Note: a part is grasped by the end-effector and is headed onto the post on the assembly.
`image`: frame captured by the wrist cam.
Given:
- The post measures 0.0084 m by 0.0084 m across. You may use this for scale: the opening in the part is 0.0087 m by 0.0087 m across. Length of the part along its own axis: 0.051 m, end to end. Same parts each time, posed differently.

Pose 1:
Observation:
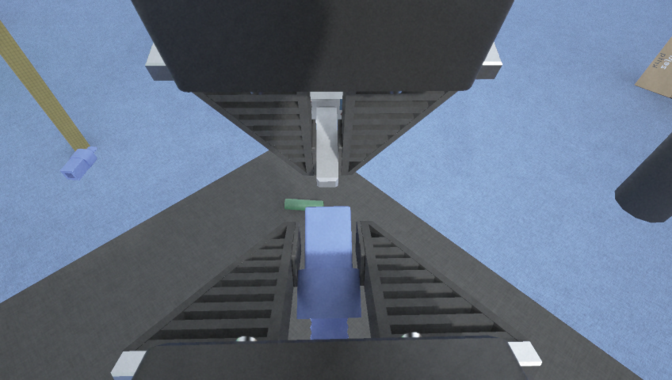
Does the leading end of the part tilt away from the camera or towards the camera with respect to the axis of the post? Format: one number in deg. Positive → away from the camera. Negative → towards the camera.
0
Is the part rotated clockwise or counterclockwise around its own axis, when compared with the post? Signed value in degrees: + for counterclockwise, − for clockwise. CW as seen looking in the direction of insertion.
0
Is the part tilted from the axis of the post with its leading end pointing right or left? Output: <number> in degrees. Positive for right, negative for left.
0
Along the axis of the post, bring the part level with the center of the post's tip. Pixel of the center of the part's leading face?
(327, 184)

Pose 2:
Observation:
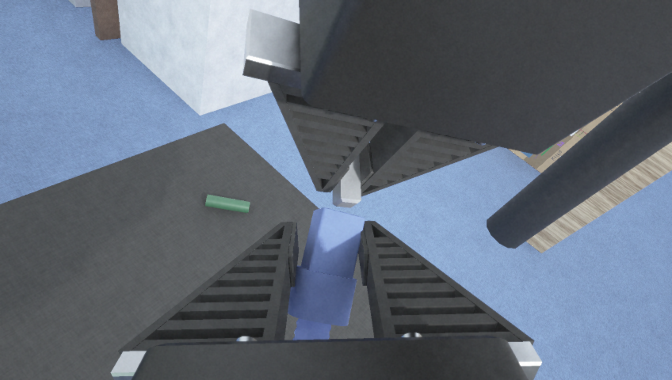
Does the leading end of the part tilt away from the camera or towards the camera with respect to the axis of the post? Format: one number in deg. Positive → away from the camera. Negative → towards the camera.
-8
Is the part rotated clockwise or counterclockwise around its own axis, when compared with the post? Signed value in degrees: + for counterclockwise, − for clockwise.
5
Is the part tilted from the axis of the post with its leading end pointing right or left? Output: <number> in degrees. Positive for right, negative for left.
13
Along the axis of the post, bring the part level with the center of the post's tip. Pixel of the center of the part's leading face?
(338, 203)

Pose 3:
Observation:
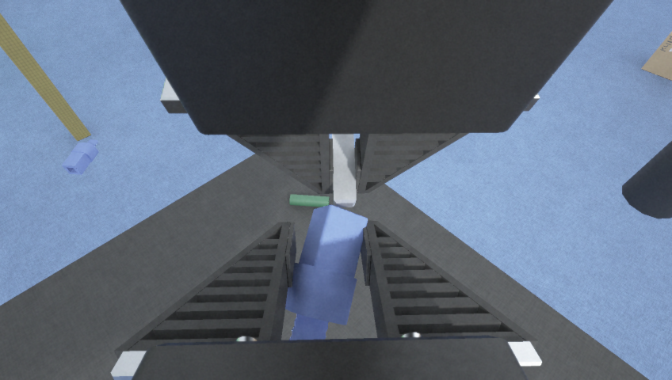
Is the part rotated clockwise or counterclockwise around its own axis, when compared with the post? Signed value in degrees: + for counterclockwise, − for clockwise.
-26
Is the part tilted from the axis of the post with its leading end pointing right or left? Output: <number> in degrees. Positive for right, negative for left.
15
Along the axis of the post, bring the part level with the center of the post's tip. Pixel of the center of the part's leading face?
(340, 205)

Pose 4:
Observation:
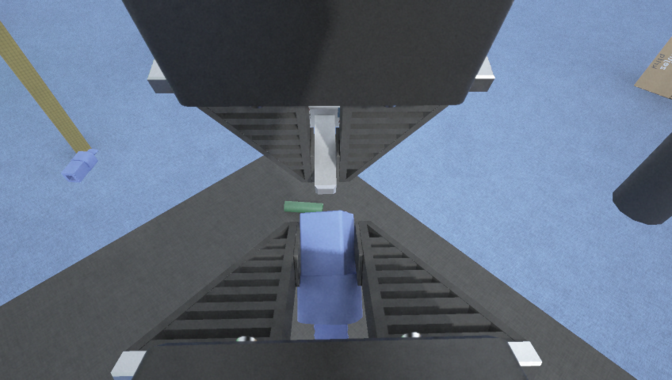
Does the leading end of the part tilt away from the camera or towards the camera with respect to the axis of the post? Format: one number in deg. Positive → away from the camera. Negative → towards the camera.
-10
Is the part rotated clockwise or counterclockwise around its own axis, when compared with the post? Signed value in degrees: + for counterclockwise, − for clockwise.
20
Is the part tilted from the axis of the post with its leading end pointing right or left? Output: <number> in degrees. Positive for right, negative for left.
-1
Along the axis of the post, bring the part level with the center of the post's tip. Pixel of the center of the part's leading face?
(327, 187)

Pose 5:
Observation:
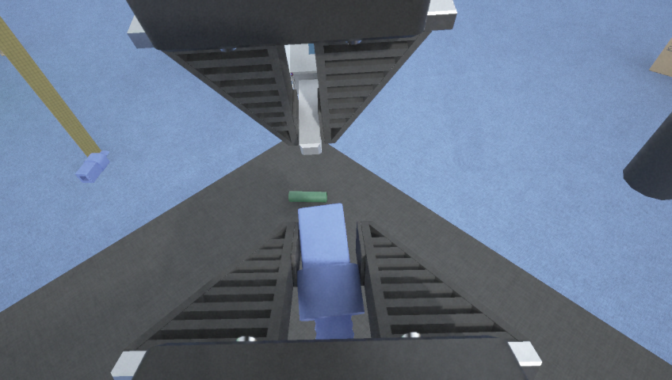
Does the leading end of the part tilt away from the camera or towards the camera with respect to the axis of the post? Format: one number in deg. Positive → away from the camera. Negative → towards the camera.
2
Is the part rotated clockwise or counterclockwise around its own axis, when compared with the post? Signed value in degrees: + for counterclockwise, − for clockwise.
2
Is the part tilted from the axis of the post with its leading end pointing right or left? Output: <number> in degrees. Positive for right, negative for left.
-4
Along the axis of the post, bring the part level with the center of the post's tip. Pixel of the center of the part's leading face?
(320, 150)
